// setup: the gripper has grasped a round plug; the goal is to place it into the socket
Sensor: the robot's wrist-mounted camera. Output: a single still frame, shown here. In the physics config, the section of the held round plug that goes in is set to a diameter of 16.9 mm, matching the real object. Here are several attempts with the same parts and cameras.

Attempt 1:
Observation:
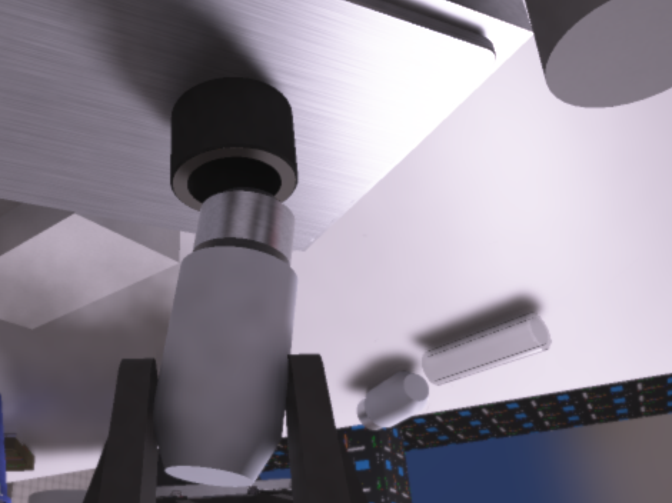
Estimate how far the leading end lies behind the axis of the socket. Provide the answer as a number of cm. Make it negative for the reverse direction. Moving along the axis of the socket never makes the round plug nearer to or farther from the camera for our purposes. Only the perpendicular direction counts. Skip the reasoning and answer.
-0.01
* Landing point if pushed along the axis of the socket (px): [248, 183]
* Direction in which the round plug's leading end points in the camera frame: [0.13, -0.87, 0.47]

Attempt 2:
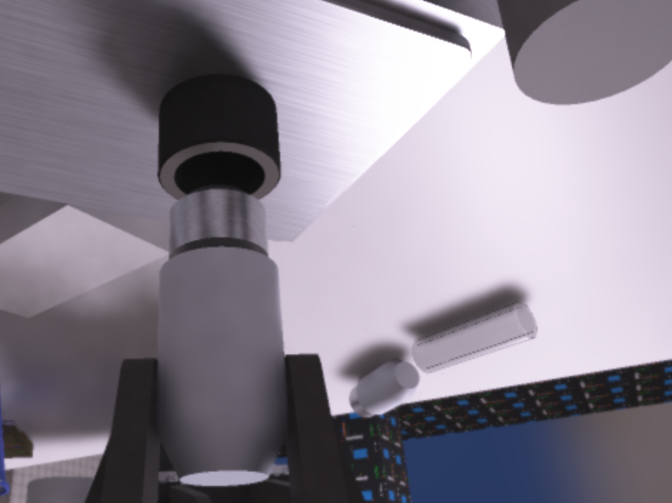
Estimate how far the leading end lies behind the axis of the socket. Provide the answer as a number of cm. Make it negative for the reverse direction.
-0.43
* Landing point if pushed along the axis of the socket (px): [216, 164]
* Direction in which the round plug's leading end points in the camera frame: [-0.04, -0.89, 0.45]

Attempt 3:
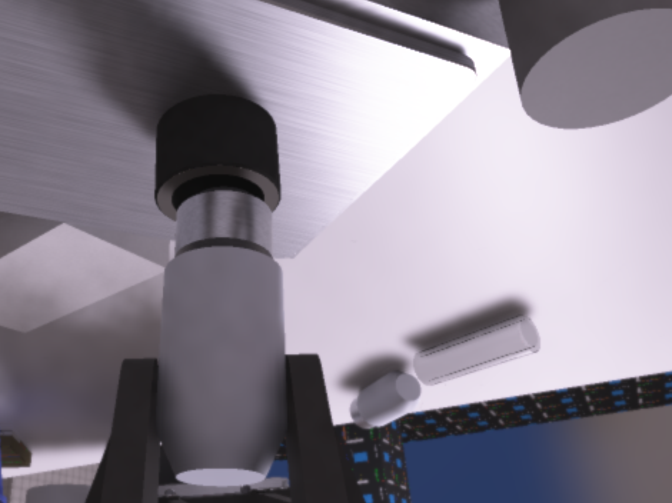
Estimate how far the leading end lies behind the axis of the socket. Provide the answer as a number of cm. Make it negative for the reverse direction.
-0.27
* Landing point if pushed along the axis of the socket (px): [224, 192]
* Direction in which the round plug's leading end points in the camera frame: [0.00, -0.88, 0.48]

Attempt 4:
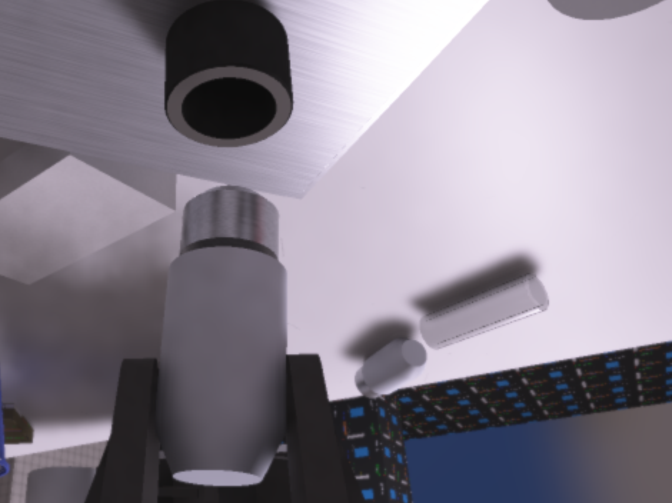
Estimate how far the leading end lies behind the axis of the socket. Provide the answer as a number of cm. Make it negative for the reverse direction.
0.63
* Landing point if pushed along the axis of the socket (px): [229, 131]
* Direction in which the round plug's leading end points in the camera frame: [0.03, -0.89, 0.46]

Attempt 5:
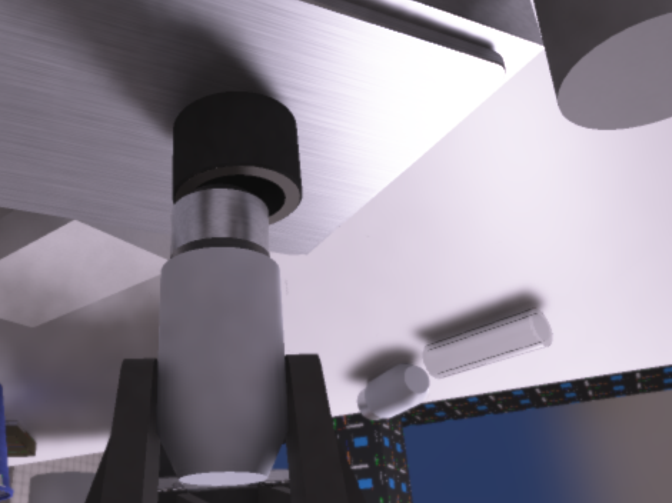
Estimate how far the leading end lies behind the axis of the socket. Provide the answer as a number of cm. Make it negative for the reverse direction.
-0.10
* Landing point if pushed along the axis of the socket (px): [219, 198]
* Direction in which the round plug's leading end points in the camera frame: [-0.03, -0.90, 0.44]

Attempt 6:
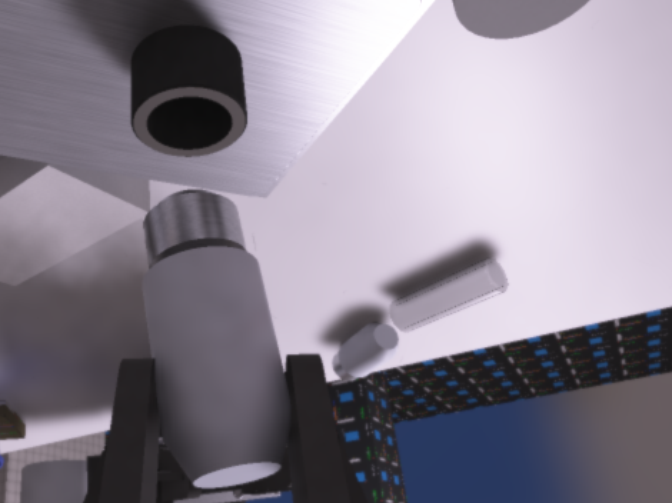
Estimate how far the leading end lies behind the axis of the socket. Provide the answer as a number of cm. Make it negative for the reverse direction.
-0.52
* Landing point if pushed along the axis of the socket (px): [184, 107]
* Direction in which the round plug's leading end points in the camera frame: [-0.19, -0.86, 0.48]

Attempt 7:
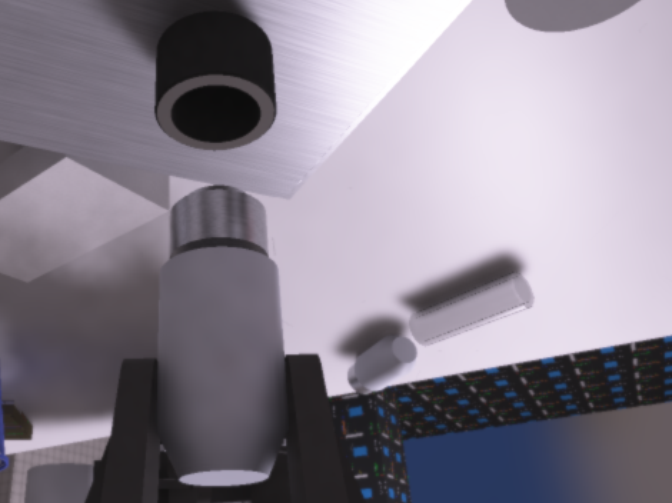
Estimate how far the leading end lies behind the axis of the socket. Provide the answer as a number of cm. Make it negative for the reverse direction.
0.00
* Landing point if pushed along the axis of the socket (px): [215, 115]
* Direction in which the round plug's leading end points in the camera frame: [-0.04, -0.89, 0.46]

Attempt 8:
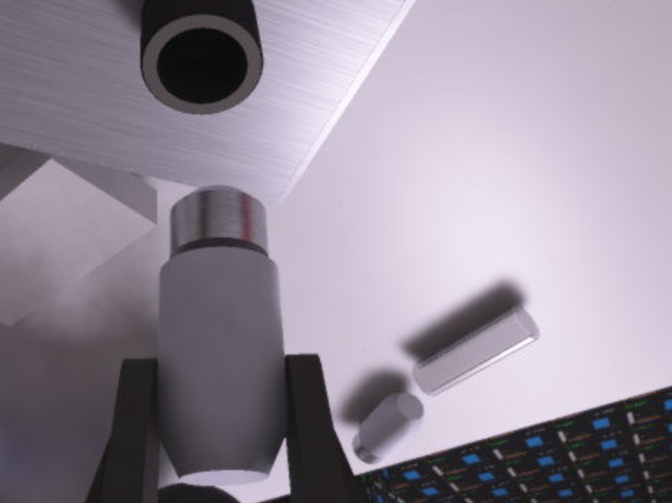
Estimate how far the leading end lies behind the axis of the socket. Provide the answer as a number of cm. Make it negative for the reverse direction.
1.05
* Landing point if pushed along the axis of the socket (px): [209, 111]
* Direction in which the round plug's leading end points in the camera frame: [-0.04, -0.89, 0.46]
